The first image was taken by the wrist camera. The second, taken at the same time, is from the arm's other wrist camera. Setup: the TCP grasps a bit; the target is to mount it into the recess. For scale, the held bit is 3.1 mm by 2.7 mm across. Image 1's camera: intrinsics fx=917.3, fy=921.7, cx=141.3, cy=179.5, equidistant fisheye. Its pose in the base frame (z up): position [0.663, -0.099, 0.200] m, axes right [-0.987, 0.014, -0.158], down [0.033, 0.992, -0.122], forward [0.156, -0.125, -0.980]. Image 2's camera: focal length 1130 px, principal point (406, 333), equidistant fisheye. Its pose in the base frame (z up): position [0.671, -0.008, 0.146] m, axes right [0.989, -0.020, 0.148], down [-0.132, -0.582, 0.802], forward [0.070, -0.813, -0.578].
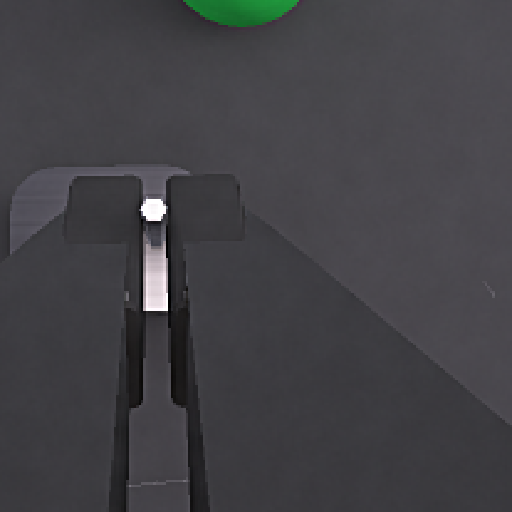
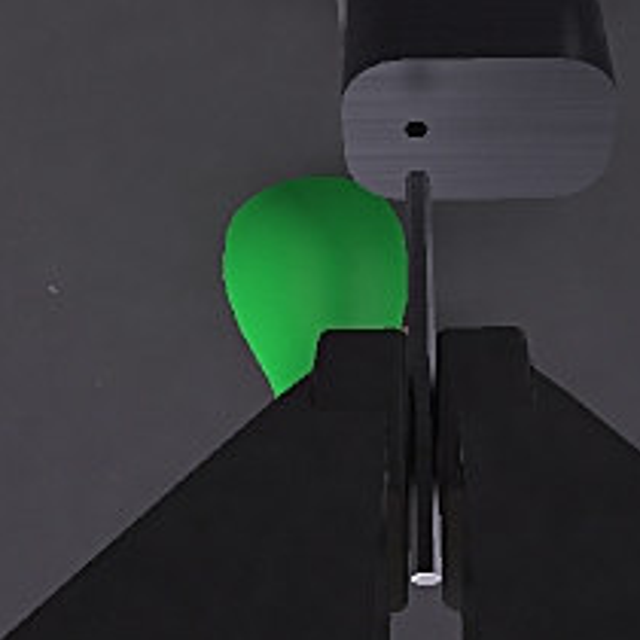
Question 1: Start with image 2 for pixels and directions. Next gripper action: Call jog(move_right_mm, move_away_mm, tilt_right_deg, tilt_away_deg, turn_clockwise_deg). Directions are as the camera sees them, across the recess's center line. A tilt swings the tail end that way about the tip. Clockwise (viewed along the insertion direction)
jog(-0.1, 0.0, 0, 0, 0)
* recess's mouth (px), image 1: (157, 242)
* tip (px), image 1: (156, 239)
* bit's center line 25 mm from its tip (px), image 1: (155, 228)
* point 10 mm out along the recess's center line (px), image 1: (156, 238)
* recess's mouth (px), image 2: (416, 129)
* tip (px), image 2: (417, 176)
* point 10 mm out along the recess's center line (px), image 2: (417, 186)
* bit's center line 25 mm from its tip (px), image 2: (421, 343)
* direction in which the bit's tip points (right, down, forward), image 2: [-0.01, -0.81, 0.58]
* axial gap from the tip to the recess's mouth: 8 mm
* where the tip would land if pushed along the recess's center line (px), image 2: (416, 129)
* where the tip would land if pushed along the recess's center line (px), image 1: (156, 242)
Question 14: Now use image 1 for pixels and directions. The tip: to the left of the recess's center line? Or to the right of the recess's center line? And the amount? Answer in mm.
0 mm
